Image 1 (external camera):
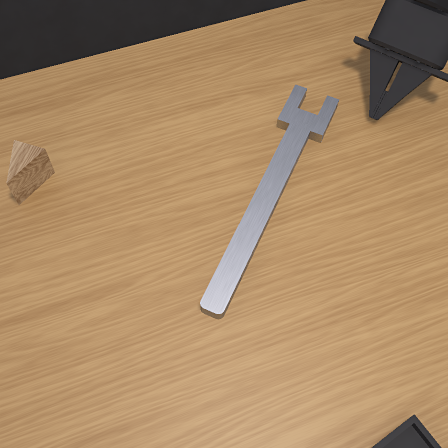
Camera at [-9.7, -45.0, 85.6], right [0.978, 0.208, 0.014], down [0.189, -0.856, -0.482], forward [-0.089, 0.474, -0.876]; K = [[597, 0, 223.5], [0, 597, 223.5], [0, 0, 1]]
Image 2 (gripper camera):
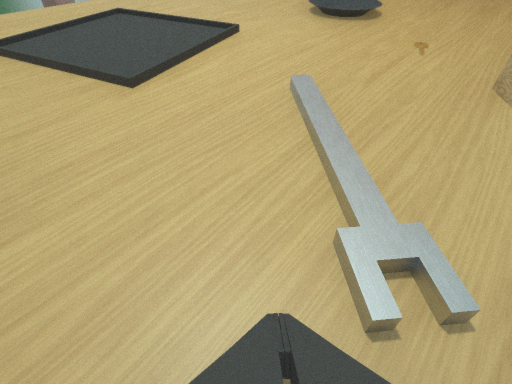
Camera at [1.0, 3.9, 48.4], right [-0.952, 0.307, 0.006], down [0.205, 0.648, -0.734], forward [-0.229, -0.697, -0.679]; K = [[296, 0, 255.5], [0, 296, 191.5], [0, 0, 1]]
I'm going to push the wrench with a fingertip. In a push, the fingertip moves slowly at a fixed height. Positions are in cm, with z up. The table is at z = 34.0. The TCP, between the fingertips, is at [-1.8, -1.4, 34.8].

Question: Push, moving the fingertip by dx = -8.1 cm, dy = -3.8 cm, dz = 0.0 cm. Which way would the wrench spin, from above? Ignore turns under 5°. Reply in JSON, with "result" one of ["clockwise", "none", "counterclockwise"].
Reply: {"result": "counterclockwise"}

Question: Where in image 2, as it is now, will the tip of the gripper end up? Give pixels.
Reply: [380, 224]
